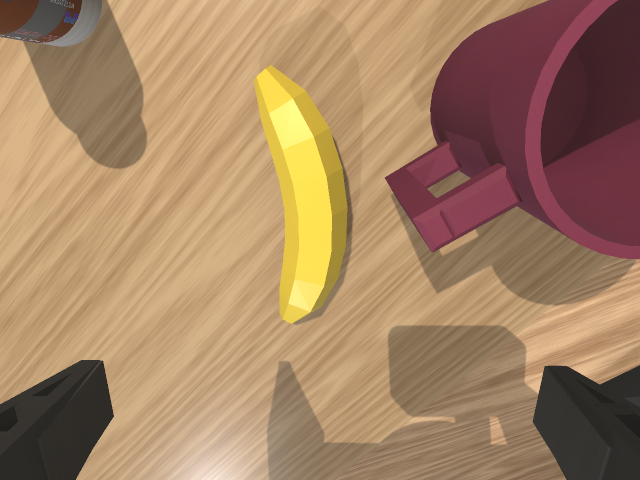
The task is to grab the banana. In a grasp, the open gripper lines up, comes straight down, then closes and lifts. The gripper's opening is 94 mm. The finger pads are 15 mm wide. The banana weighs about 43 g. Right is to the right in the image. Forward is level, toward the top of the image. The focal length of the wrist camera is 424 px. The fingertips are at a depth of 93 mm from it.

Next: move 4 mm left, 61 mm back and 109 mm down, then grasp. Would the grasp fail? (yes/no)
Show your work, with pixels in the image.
Open fingertips: [223, 346] and [408, 348]
Their height above the table: 9 mm
Way in: clear.
Between the pads: nothing. They close 7 mm to the side of it.
Answer: yes

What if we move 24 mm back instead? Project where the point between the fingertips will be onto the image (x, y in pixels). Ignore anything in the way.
[322, 476]

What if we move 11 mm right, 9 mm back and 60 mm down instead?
[353, 300]

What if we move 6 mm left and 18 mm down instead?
[298, 344]

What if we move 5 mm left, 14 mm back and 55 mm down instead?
[310, 319]

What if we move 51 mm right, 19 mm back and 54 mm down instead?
[468, 334]

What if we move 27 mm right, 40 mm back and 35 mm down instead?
[404, 421]

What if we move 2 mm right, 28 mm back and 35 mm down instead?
[329, 389]

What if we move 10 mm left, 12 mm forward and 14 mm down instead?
[279, 312]
